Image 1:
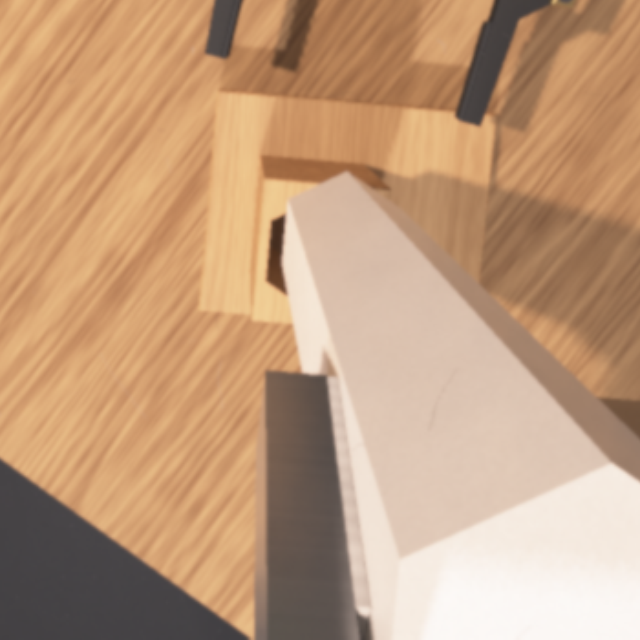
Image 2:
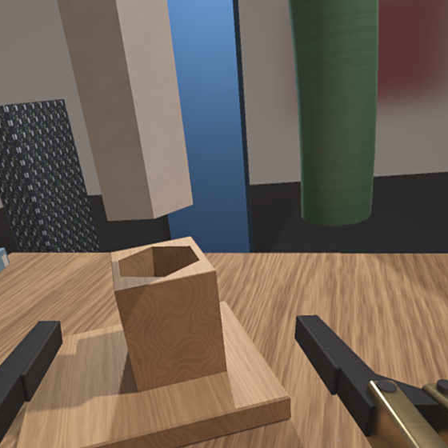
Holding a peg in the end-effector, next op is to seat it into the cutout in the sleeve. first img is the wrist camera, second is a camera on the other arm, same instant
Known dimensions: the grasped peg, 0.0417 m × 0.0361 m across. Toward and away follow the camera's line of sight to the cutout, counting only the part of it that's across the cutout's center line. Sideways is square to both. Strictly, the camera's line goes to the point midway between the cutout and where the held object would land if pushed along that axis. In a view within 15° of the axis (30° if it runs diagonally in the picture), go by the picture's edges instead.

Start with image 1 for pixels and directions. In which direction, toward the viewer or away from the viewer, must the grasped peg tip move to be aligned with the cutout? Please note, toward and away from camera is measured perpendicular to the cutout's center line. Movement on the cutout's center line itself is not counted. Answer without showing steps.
Away
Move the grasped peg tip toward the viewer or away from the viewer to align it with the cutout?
Away
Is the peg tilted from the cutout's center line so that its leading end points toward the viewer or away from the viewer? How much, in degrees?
0 degrees
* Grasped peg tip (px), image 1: [341, 235]
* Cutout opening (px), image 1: [321, 255]
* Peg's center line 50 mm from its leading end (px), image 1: [371, 291]
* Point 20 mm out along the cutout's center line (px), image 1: [328, 273]
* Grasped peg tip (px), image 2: [147, 206]
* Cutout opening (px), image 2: [157, 260]
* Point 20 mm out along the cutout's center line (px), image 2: [150, 222]
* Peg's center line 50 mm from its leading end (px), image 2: [124, 78]
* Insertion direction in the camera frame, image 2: [0.15, 0.89, 0.43]
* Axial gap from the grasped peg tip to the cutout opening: 31.7 mm
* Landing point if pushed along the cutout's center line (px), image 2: [159, 272]
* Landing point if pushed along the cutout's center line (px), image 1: [328, 212]
